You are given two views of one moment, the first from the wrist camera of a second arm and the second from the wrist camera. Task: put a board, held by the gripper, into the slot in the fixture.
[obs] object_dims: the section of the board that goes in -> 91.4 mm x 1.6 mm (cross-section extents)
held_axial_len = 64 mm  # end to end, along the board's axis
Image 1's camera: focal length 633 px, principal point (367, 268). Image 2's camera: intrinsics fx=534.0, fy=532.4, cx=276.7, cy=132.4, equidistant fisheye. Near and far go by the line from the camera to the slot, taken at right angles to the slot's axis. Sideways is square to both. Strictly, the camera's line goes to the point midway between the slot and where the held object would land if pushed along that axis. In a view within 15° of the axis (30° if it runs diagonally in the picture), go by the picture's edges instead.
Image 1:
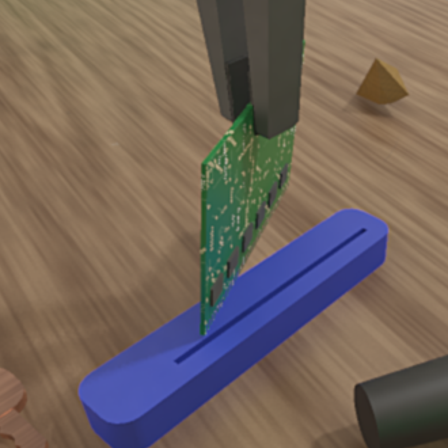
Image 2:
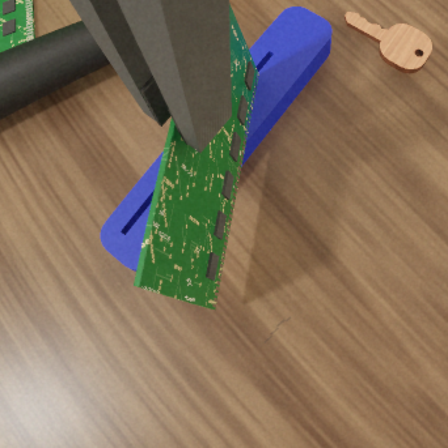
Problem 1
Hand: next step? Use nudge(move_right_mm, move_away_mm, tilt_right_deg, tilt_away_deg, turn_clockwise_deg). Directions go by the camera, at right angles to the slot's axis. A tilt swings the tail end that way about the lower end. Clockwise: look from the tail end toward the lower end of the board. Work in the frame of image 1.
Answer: nudge(10.4, -21.4, -7, 2, 27)
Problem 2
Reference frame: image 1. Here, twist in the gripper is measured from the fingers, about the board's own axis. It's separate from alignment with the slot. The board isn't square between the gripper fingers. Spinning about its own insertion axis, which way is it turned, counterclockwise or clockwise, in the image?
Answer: counterclockwise
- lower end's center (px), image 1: (250, 249)
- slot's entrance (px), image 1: (282, 287)
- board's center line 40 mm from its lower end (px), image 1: (257, 157)
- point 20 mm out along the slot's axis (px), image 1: (280, 241)
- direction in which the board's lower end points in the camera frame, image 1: [-0.18, 0.74, 0.64]
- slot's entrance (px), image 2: (199, 138)
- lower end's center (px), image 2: (236, 185)
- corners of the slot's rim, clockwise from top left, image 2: (267, 53), (271, 56), (127, 232), (122, 228)
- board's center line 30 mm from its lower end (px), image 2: (212, 155)
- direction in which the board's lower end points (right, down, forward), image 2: [0.17, 0.39, 0.90]
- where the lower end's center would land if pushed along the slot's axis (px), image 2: (236, 185)
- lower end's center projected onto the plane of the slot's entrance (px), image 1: (251, 251)
